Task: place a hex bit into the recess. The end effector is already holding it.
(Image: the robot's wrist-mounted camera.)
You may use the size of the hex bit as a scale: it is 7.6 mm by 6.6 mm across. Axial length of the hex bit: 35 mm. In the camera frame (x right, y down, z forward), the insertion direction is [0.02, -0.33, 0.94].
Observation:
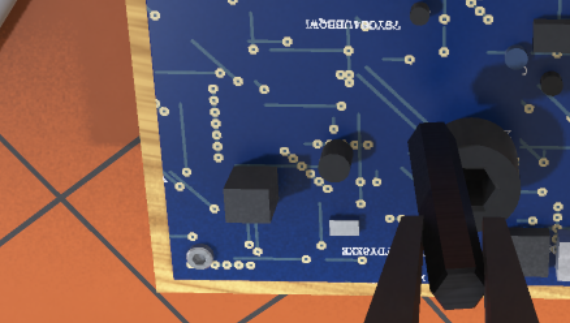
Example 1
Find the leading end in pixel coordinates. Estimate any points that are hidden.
(431, 138)
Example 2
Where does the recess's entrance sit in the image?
(471, 189)
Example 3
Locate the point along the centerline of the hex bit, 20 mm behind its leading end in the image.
(446, 217)
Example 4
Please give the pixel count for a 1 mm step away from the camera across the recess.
5.5
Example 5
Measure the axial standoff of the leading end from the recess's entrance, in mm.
1.8
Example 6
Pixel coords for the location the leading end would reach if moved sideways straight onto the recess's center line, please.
(471, 194)
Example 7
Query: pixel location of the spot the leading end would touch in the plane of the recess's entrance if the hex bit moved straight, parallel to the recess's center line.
(431, 133)
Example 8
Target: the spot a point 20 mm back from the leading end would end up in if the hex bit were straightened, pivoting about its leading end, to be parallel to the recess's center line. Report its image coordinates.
(427, 204)
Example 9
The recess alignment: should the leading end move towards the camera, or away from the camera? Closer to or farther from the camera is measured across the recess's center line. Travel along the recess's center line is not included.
away
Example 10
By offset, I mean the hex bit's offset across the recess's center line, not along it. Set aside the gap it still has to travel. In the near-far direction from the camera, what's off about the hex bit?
It's too near the camera.
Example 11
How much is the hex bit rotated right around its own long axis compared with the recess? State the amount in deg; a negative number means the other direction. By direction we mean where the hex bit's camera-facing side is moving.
0
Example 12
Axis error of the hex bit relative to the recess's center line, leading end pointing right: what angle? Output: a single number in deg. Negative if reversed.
-8
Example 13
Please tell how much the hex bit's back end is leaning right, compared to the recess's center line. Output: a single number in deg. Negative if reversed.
8
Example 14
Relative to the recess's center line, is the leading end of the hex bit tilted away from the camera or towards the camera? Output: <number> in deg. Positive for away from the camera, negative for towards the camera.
-6
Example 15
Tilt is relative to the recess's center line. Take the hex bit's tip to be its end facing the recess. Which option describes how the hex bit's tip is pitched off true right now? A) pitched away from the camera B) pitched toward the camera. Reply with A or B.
B
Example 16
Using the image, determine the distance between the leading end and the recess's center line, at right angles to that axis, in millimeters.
11.8
